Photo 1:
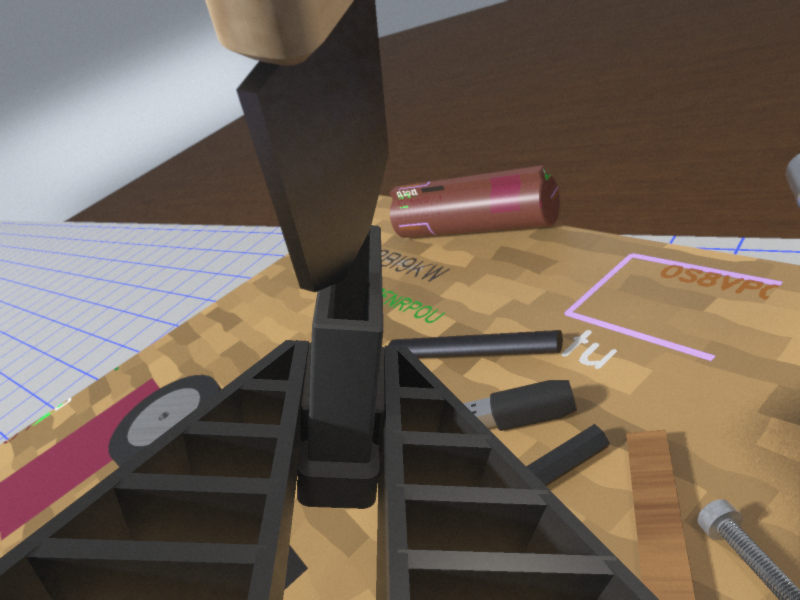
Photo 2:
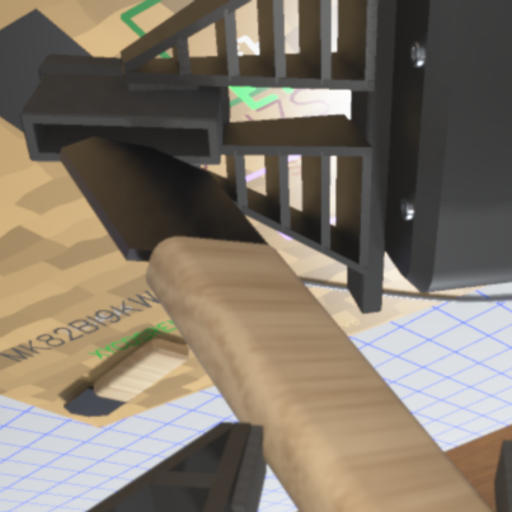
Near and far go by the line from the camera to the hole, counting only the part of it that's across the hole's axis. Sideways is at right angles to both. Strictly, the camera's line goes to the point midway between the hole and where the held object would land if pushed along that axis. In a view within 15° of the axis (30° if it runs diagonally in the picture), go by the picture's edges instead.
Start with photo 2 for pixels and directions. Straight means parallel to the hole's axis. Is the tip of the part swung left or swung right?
It's swung left.

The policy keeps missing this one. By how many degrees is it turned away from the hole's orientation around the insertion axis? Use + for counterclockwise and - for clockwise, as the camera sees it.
-22°

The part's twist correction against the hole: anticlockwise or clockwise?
The twist correction is anticlockwise.

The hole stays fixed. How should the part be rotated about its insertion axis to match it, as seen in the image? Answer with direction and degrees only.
counterclockwise 22 degrees

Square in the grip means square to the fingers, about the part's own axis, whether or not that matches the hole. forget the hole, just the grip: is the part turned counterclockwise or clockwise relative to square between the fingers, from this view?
clockwise

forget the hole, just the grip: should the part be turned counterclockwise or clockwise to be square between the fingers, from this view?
counterclockwise
